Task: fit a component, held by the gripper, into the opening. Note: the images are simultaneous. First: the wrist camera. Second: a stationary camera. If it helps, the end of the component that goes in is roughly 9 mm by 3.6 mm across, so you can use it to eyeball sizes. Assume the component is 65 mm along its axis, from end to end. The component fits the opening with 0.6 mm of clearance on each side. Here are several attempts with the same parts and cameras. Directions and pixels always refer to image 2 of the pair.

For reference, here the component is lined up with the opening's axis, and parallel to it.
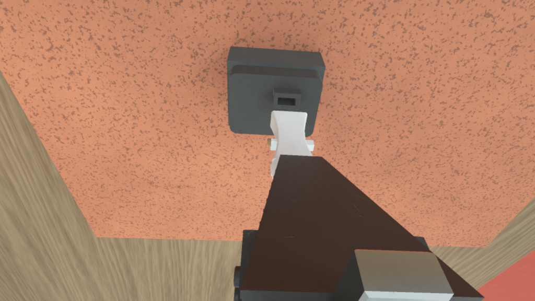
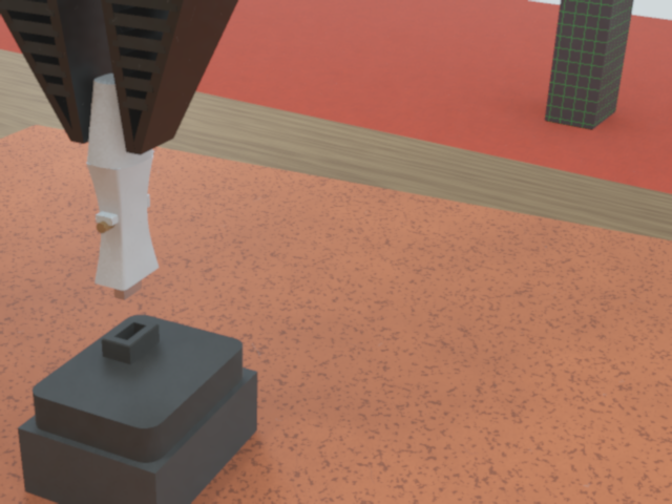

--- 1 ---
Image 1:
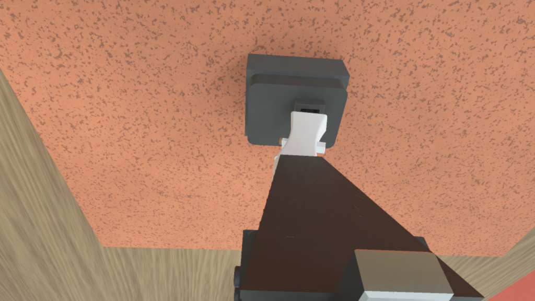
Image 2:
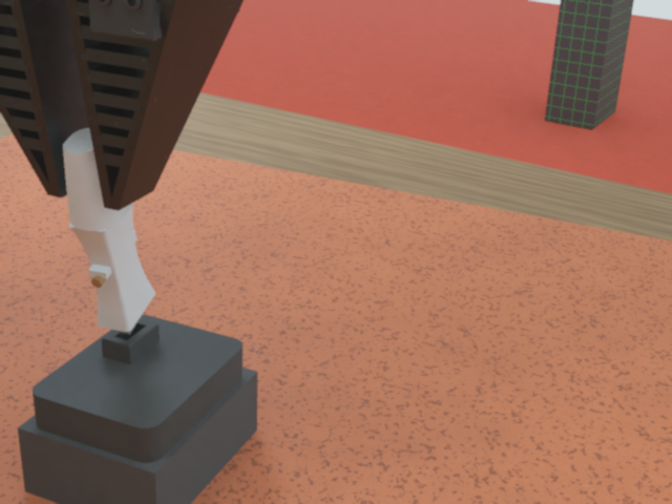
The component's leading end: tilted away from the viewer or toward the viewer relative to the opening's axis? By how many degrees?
12.3° away
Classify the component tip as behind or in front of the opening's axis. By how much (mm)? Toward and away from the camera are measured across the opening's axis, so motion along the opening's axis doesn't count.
0.0 mm
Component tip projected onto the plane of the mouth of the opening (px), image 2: [131, 331]

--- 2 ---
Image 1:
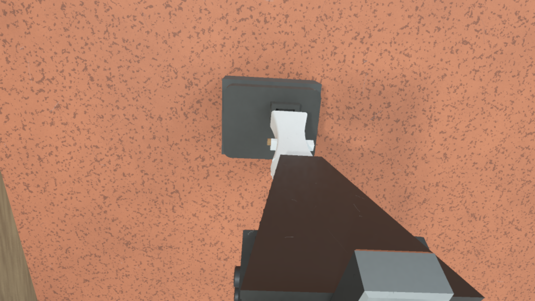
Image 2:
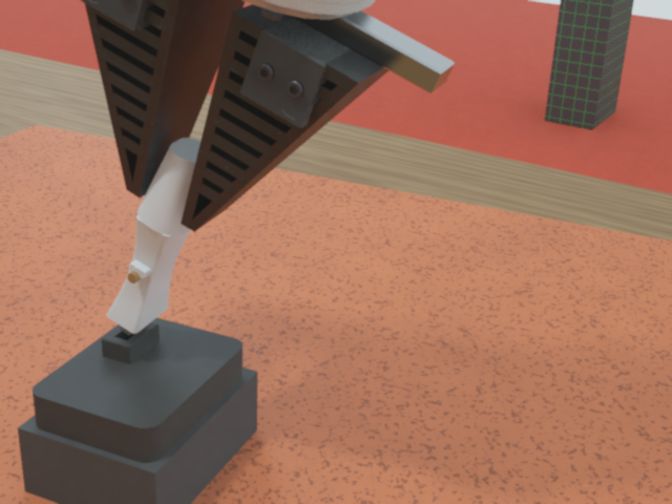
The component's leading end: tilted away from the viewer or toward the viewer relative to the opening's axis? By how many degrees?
13.7° away
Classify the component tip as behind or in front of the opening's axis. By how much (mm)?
1.1 mm behind
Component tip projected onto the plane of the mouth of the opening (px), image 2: [133, 329]

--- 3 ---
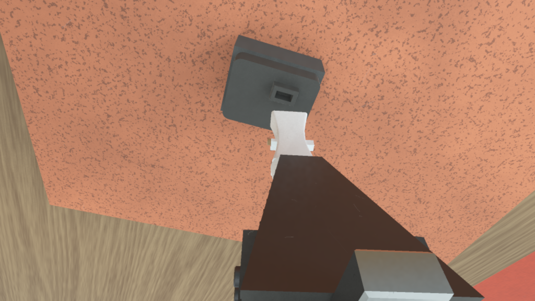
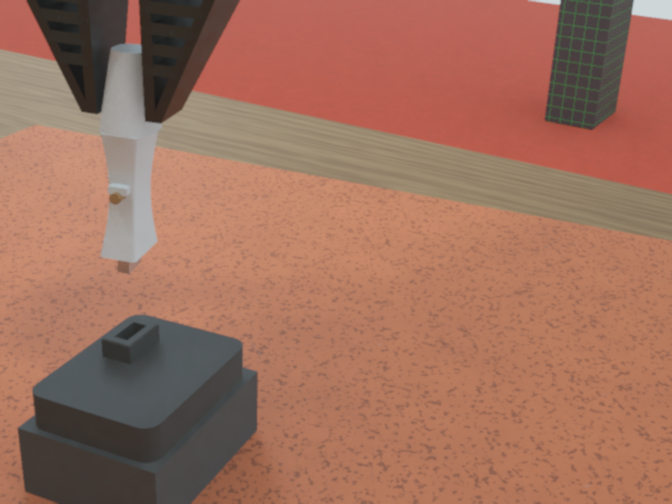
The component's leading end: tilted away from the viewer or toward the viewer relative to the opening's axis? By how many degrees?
1.2° toward
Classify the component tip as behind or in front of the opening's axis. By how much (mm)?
1.9 mm behind
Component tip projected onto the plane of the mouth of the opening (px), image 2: [132, 327]

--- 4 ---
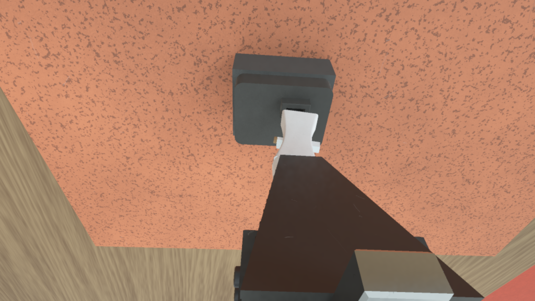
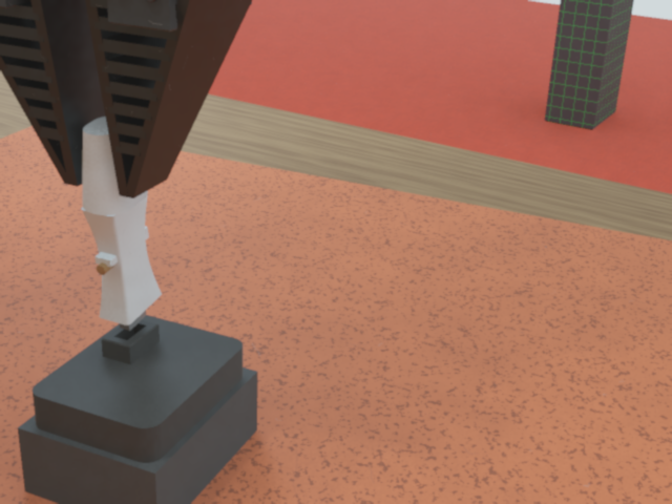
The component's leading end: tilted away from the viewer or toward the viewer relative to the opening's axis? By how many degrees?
6.5° away
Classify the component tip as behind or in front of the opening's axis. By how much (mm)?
1.9 mm behind
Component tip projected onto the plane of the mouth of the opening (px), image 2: [133, 327]
